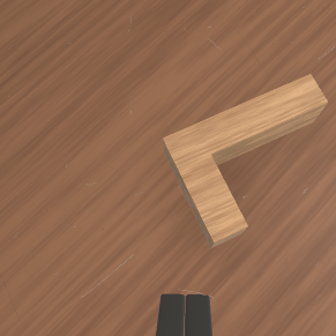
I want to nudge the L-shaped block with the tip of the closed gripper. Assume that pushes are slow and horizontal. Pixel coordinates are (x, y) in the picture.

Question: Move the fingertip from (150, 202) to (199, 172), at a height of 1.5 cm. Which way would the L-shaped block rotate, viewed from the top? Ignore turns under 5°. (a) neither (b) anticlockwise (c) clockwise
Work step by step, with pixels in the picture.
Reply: In the picture, it goes mostly right.
The center of mass is at (233, 152).
The push's line passes through the center of mass.
Pushing right, through the center of mass, slides it with almost no turn.
Answer: a
